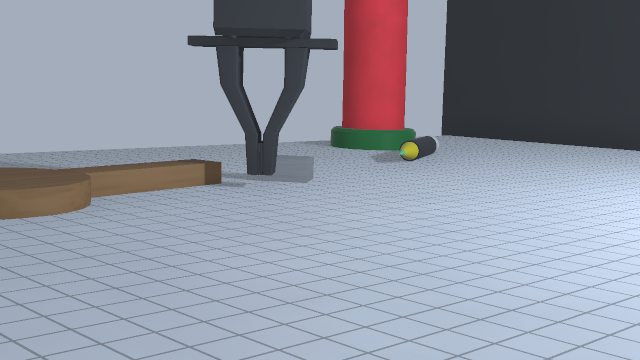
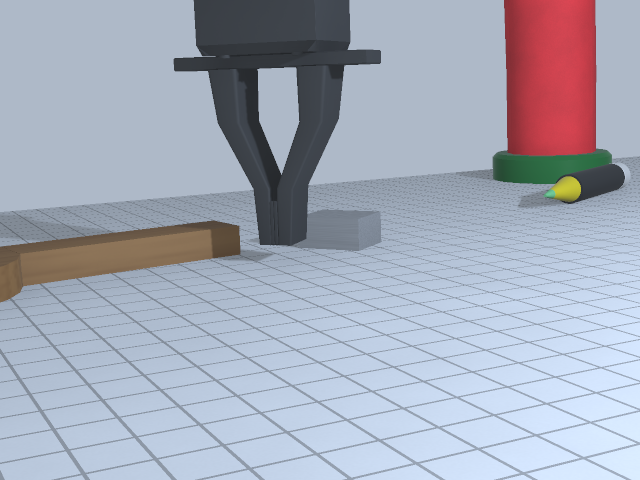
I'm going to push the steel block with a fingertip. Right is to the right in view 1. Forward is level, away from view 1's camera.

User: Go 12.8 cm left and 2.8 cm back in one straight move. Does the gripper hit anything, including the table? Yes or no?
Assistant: Yes
